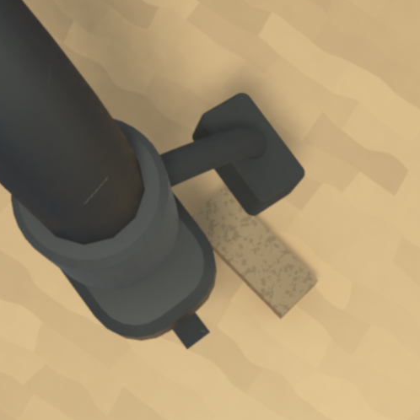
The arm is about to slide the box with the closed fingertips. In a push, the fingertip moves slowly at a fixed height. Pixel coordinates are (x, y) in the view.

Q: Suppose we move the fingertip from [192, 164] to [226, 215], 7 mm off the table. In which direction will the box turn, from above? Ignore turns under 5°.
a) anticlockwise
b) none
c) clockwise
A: b
